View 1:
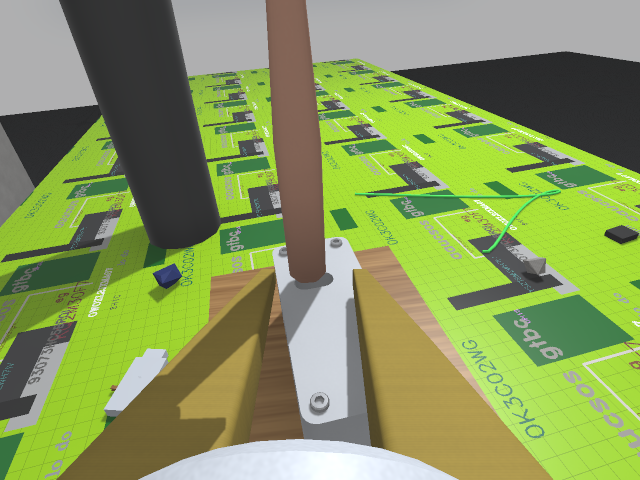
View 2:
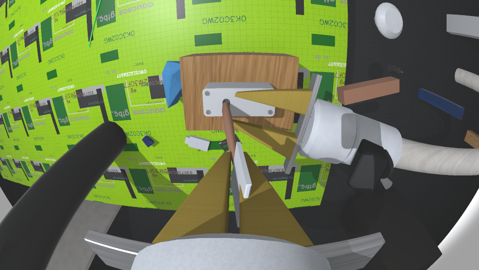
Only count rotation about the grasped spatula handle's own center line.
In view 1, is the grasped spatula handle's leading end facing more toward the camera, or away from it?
away
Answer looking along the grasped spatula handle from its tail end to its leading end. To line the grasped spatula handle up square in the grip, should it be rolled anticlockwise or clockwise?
anticlockwise
